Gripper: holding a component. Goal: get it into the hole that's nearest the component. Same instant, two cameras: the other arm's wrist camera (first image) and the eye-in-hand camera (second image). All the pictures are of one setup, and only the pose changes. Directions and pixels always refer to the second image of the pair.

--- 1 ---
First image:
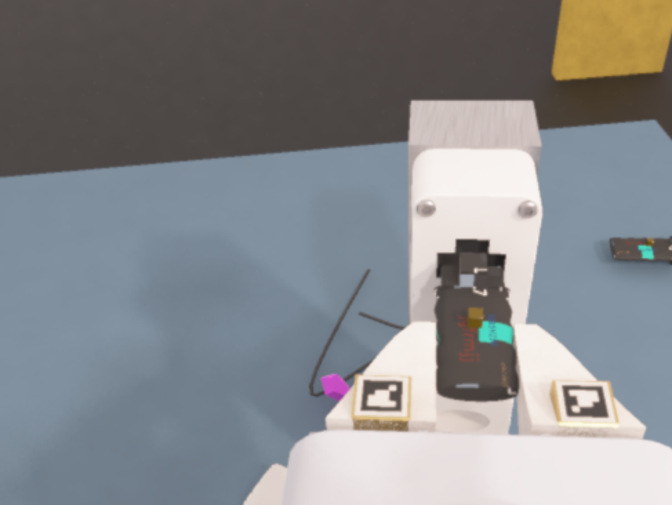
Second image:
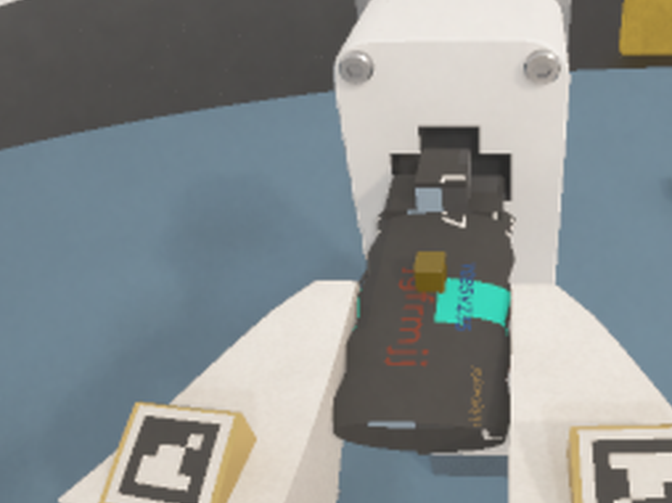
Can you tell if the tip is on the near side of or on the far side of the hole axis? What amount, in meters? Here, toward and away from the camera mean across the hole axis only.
0.000 m

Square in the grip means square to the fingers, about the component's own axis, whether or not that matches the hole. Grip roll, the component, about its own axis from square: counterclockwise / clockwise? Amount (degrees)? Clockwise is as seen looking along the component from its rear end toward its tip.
0°

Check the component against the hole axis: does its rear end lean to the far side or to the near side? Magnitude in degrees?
0°

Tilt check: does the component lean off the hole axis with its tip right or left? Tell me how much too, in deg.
0°

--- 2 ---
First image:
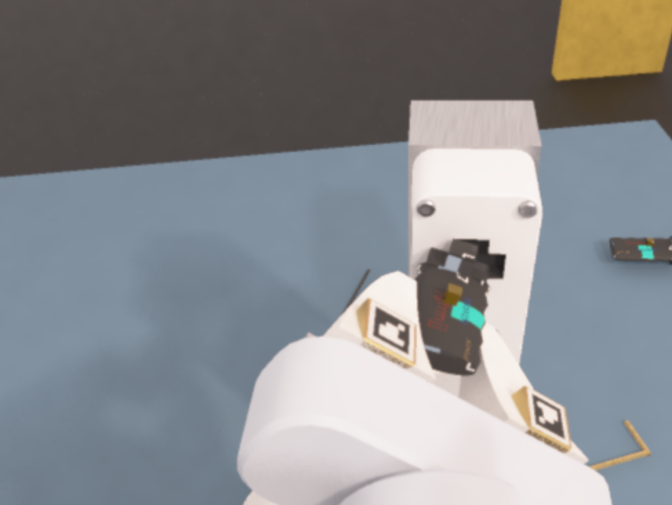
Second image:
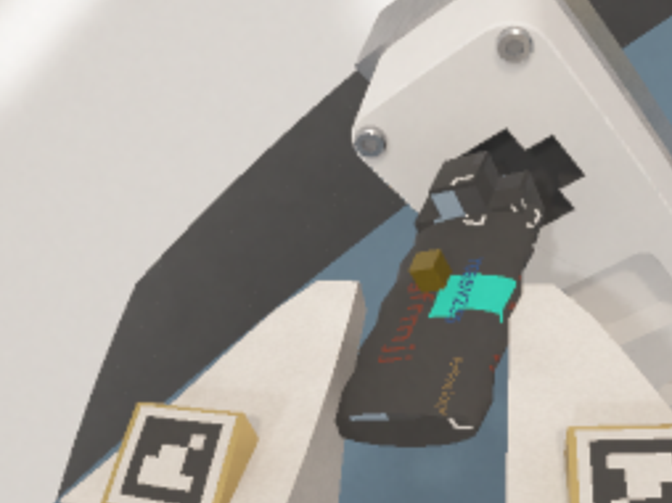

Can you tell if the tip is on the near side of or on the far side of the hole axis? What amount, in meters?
far side, 0.001 m

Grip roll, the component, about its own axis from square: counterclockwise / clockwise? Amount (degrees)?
counterclockwise, 21°

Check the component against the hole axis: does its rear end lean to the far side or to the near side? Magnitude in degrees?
near side, 2°

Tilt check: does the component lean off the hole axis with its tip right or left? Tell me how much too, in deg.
right, 11°

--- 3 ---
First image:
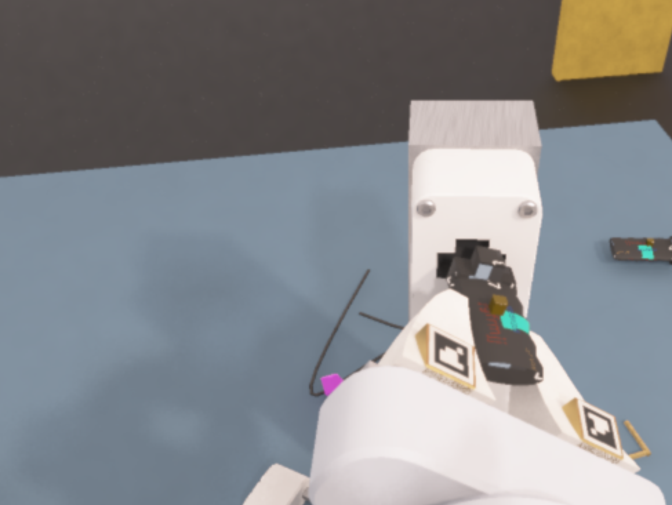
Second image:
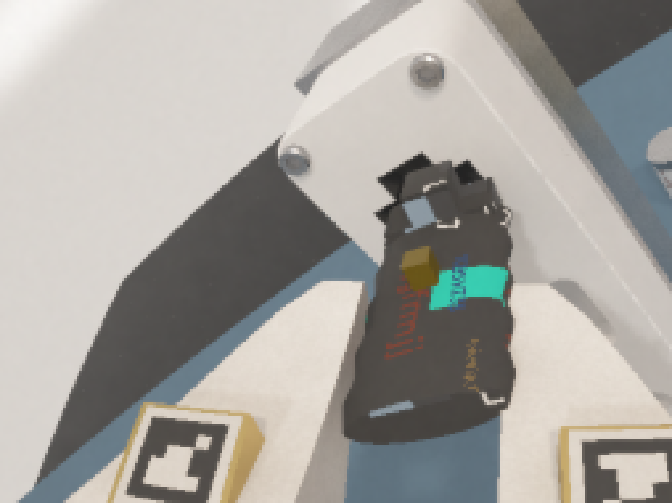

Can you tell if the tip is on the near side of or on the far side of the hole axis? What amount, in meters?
near side, 0.001 m

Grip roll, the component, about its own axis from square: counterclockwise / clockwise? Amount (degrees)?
counterclockwise, 19°

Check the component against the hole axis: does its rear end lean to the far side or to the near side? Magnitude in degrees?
near side, 8°

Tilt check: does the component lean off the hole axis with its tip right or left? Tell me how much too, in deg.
0°

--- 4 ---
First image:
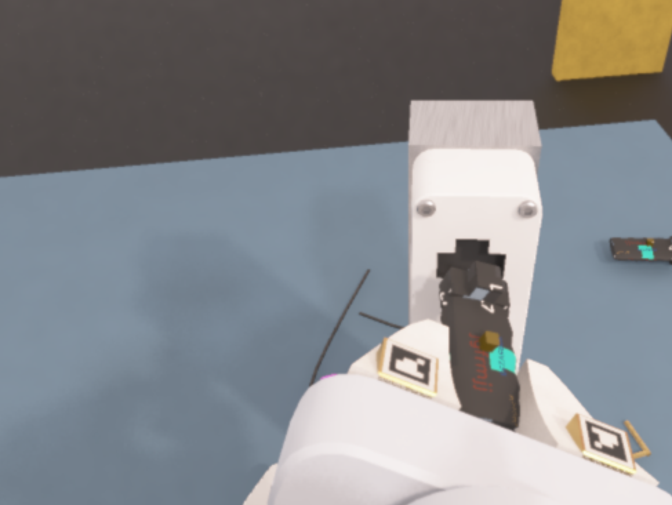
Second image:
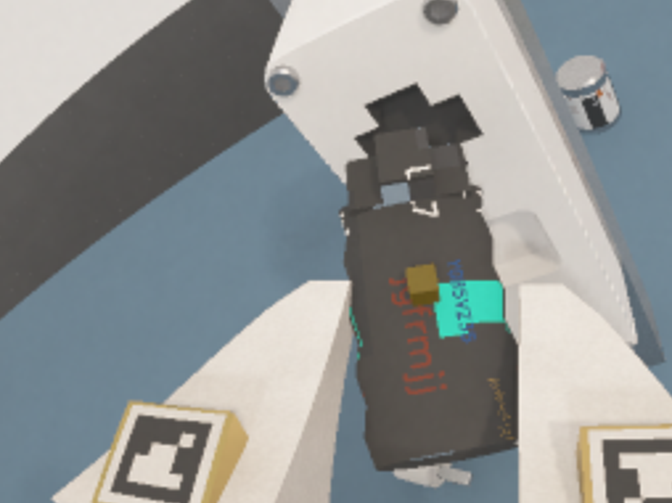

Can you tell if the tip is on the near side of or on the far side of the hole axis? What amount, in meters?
near side, 0.004 m

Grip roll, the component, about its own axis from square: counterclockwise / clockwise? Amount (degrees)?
clockwise, 2°

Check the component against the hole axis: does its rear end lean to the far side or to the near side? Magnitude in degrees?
far side, 9°

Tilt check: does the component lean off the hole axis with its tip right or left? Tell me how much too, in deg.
left, 8°

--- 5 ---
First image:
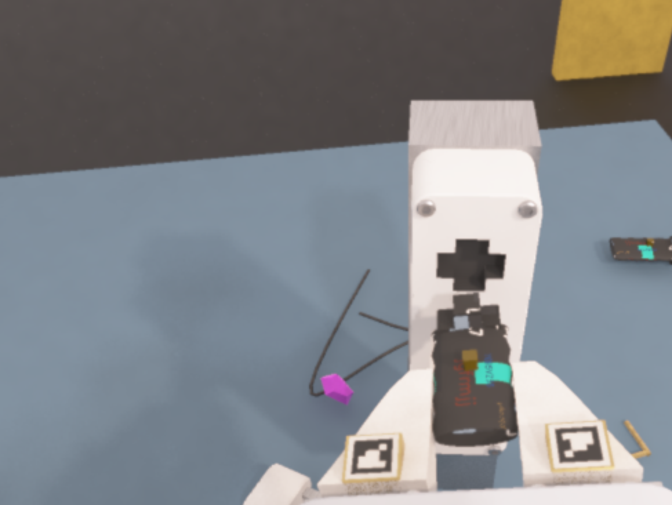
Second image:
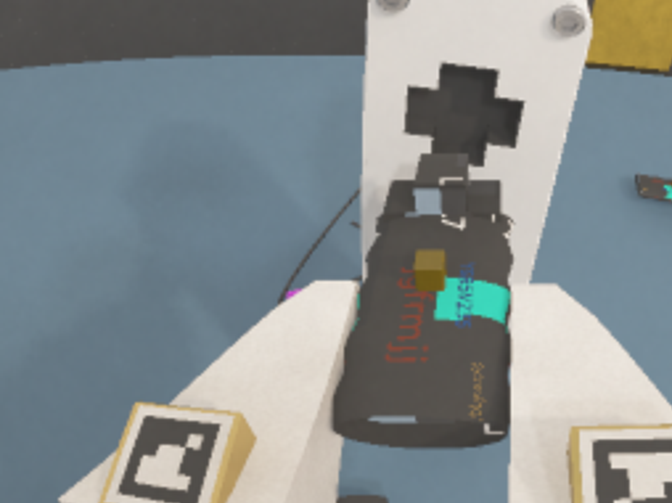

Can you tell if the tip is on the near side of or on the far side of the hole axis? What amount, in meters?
far side, 0.009 m

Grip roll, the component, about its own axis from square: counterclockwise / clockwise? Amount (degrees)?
0°

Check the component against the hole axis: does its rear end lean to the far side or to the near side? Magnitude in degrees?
near side, 2°

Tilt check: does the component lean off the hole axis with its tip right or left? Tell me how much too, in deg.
0°

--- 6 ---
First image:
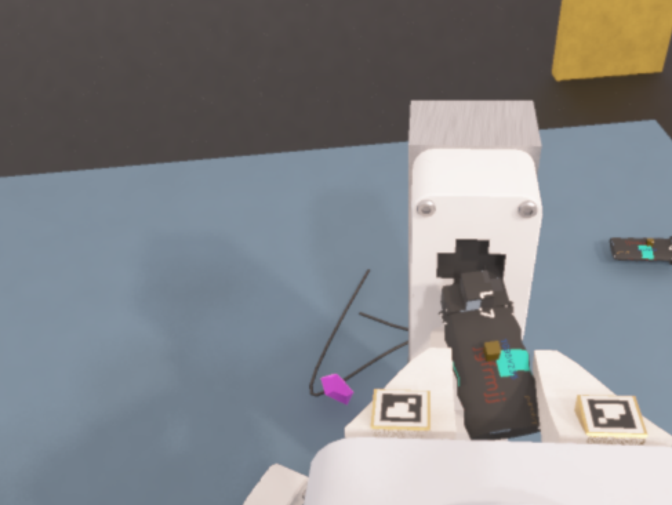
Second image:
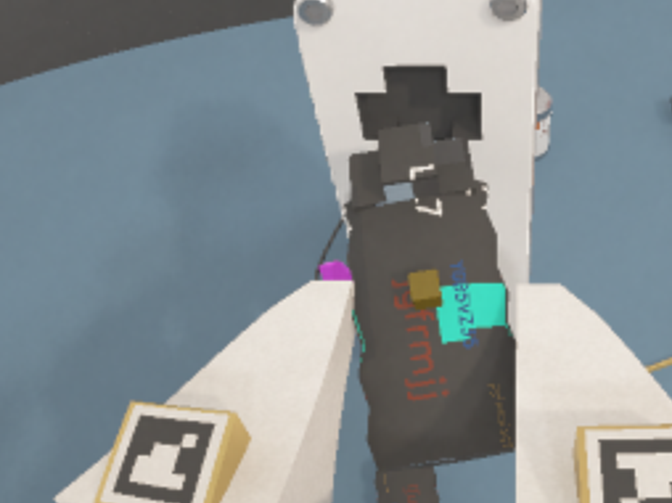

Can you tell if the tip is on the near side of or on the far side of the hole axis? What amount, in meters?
0.000 m

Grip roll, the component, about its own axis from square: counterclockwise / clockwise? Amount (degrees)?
clockwise, 2°

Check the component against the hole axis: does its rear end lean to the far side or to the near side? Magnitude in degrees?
far side, 12°

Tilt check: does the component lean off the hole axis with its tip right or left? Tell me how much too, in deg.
left, 15°
